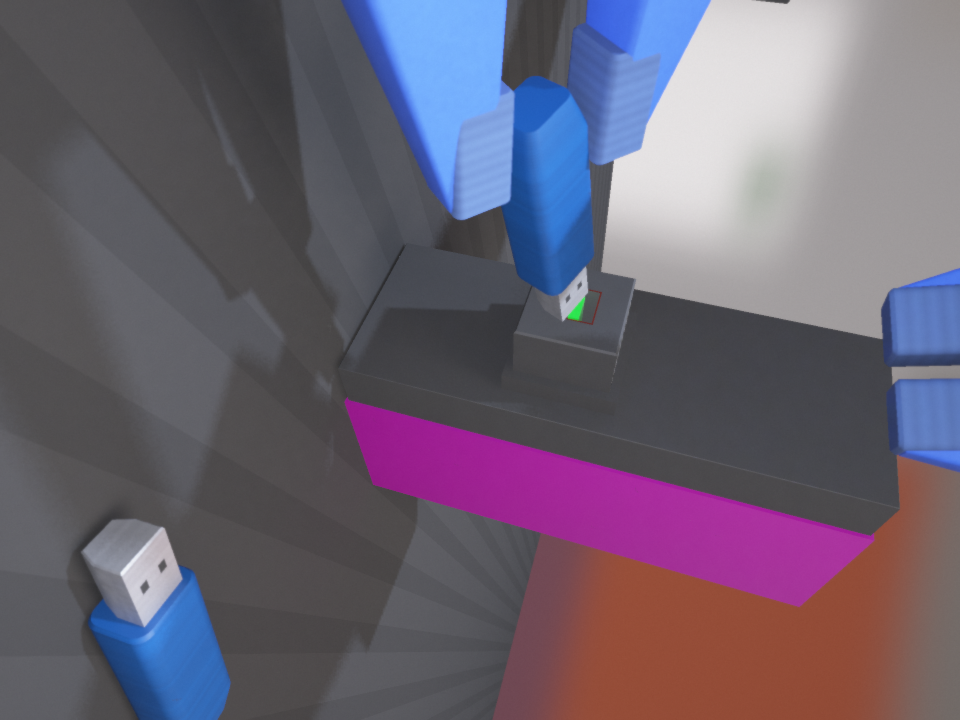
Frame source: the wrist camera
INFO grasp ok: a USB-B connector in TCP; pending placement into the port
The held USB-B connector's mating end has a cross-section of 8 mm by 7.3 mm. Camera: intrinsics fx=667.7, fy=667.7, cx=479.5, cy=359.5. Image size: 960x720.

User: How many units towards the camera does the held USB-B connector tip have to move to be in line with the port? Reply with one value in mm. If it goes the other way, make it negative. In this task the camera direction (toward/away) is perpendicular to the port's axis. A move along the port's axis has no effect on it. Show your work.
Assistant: Leading end at (560, 298), port at (576, 303)
Gap along the axis ≈ 5.5 mm
Pushed straight in, it lands at (558, 316)
Its miss has a component of 14.5 px towards the camera
Scale that way ≈ 3.67 px/mm
Offset = 14.5 / 3.67 = 4.0 mm
Final answer: -4.0
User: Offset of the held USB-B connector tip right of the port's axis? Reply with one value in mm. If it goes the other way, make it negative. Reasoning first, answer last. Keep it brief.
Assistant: Leading end at (560, 298), port at (576, 303)
Gap along the axis ≈ 5.5 mm
Pushed straight in, it lands at (558, 316)
Its miss has a component of 16.5 px left
Scale that way ≈ 4.93 px/mm
Offset = 16.5 / 4.93 = 3.3 mm
Final answer: -3.3
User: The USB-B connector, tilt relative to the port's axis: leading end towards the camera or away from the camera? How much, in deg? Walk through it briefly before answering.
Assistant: If it were straight, the USB-B connector would be seen about 43° from end-on
It's seen about 32° from end-on
Its tail end leans 43 - 32 = 11° towards the camera, so its leading end points away from the camera
Final answer: Away, 11 degrees
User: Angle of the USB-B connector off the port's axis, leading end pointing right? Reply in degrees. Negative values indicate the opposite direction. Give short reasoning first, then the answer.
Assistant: Leading end at (560, 298)
30 mm back along its center line: (546, 198)
If it were straight, that would be at (572, 171)
The difference has a component of 23.0 px left
At about 6.33 px/mm, that's 23.0 / 6.33 = 3.6 mm
Its tail end leans asin(3.6 / 30) = 7° that way, so its leading end points right
Final answer: 7
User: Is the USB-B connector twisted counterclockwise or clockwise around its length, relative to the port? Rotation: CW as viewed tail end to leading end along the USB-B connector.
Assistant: Clockwise
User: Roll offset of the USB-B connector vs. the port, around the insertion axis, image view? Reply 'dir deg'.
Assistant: cw 25
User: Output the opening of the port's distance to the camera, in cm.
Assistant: 13.9 cm
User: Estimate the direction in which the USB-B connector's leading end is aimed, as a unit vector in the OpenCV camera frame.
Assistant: [0.18, 0.44, 0.88]
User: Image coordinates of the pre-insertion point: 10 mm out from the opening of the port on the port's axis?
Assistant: (581, 269)
